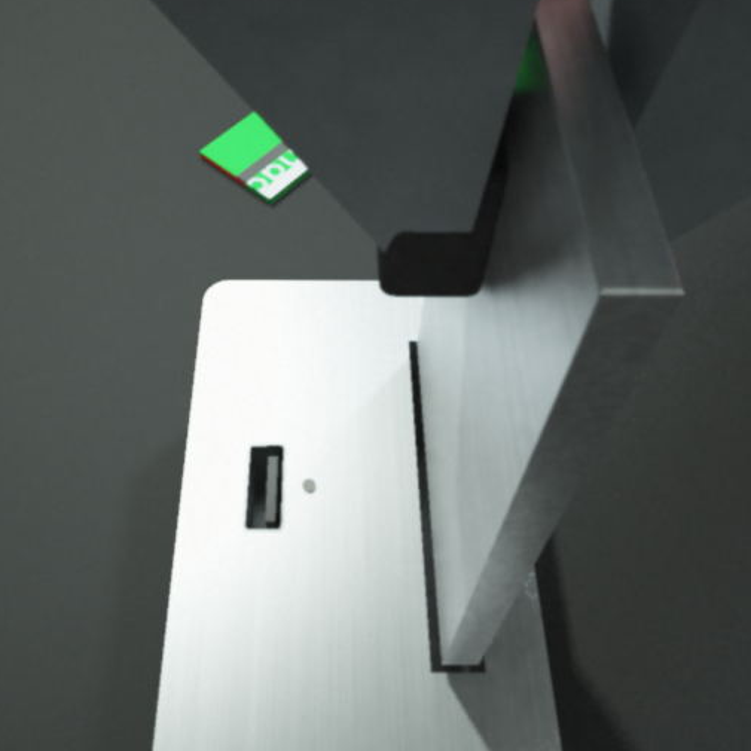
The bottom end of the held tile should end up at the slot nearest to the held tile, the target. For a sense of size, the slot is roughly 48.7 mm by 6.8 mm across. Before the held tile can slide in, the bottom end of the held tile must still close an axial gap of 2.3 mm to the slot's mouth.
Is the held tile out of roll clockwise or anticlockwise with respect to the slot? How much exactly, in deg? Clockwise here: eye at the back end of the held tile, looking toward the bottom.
0°
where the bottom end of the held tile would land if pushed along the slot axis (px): (442, 491)
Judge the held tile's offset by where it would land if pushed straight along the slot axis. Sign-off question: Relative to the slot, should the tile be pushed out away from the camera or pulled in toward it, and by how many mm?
Out away from the camera, 1 mm
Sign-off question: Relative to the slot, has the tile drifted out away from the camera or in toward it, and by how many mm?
In toward the camera, 1 mm
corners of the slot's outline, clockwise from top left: (407, 340), (450, 340), (486, 672), (430, 673)
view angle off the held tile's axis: 25°
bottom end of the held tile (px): (443, 484)
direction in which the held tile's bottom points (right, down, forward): [-0.01, 0.63, 0.78]
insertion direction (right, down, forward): [-0.01, 0.63, 0.78]
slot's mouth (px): (442, 485)
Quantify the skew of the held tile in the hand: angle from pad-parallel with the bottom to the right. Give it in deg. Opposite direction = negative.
0
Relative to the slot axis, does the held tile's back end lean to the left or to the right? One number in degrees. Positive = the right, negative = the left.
0
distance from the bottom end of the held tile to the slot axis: 1 mm
